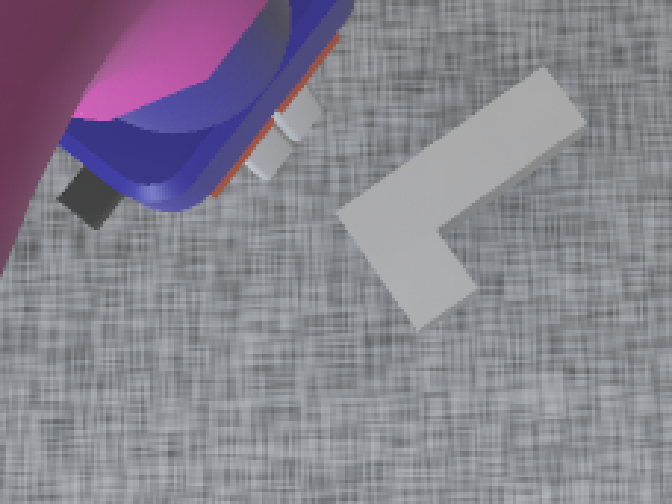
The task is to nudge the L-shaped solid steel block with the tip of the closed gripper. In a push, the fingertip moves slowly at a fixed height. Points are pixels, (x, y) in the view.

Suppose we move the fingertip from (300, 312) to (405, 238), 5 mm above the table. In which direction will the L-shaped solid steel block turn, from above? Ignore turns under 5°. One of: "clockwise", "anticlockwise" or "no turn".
no turn
